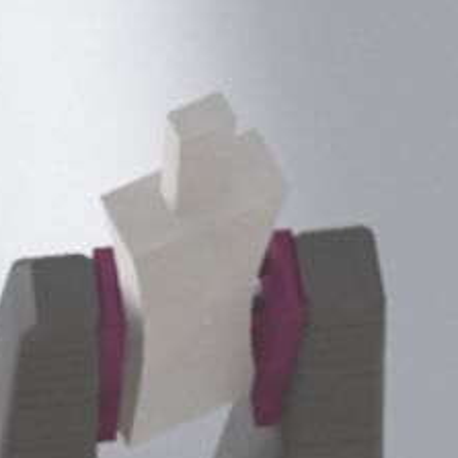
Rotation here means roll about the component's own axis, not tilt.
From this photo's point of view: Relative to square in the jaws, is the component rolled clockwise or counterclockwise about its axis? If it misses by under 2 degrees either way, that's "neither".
counterclockwise

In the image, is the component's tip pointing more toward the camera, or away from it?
toward

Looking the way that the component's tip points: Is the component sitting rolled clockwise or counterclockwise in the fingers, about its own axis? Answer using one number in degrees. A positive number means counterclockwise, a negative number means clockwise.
-19
